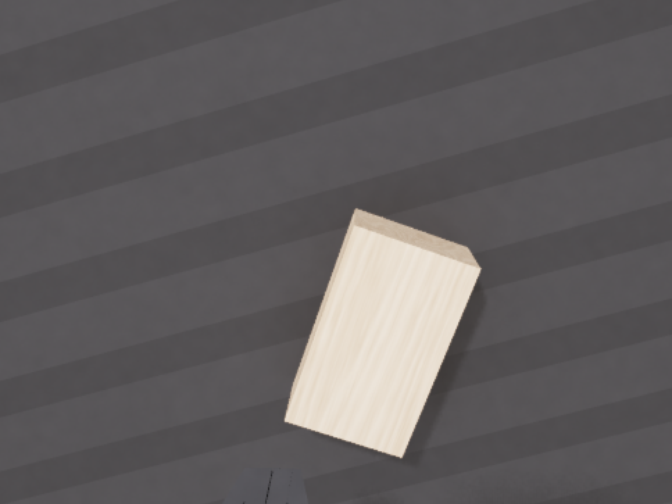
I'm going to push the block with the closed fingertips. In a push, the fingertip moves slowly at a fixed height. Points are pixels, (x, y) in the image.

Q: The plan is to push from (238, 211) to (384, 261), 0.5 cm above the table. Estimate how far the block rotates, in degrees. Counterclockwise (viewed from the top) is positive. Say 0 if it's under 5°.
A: -31
